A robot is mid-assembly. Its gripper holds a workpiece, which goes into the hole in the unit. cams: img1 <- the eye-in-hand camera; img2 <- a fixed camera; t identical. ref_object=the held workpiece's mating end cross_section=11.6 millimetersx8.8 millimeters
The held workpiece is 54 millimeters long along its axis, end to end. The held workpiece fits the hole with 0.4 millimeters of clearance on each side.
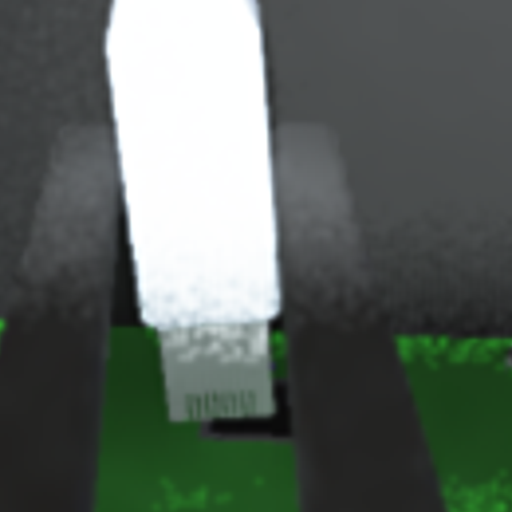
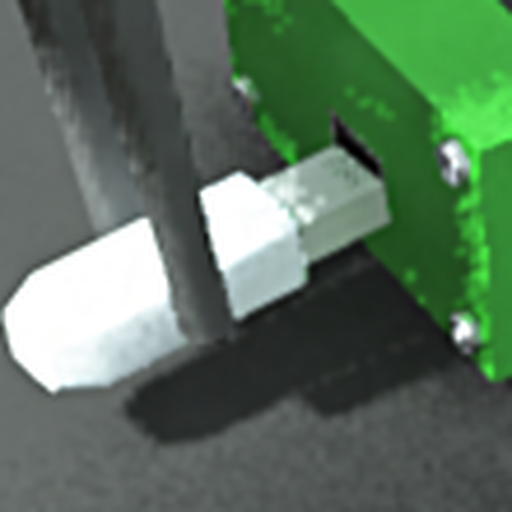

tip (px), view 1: [221, 401]
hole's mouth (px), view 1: [264, 415]
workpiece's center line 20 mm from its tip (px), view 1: [207, 257]
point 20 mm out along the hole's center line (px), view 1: [267, 273]
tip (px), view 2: [363, 183]
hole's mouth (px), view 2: [358, 160]
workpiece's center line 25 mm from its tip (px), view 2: [214, 258]
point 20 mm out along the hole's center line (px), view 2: [233, 212]
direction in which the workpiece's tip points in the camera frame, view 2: [0.75, -0.50, 0.44]
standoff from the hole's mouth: 2 mm
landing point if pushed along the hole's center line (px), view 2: [376, 177]
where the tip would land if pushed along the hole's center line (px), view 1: [221, 415]

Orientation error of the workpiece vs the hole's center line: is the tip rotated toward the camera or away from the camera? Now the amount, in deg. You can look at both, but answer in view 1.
0 degrees

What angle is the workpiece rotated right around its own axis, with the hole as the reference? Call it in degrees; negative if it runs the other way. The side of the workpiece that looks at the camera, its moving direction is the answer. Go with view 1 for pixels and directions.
4

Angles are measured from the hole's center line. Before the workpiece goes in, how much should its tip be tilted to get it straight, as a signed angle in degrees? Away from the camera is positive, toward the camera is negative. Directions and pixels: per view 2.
-3°
